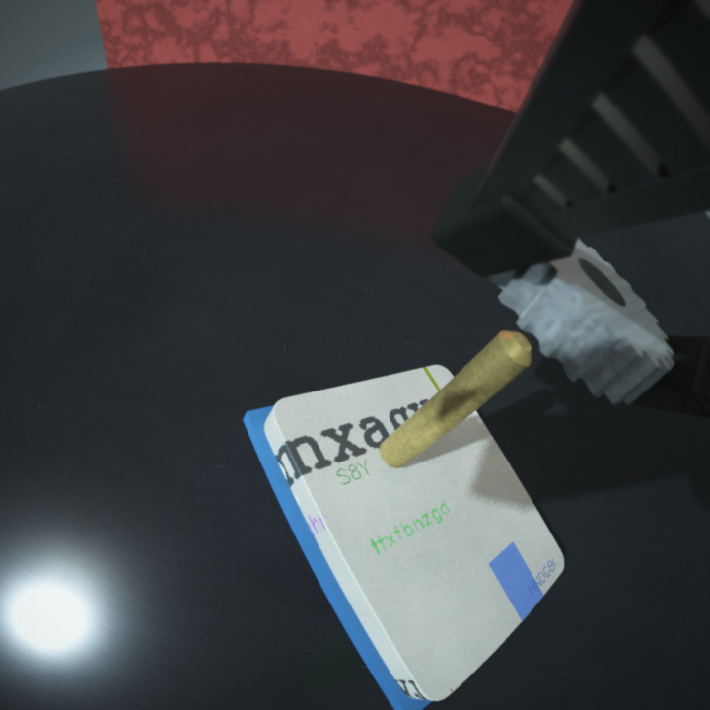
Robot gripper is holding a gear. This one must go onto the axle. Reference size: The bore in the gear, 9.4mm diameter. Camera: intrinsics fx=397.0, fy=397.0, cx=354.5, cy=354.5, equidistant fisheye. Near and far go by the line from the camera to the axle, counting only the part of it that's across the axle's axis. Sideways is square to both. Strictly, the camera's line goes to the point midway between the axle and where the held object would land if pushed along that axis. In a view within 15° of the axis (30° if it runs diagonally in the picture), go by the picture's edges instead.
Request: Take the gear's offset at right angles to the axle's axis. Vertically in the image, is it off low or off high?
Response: Low
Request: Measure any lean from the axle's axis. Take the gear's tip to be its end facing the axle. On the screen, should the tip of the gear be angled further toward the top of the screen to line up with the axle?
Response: Yes
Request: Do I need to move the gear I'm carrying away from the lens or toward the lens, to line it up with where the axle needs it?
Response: I need to move it away from the lens.
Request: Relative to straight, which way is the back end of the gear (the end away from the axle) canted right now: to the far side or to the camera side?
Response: Camera side
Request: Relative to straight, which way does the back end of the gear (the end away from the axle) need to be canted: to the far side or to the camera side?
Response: Far side
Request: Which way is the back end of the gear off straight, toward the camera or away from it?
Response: Toward the camera, by 3°.
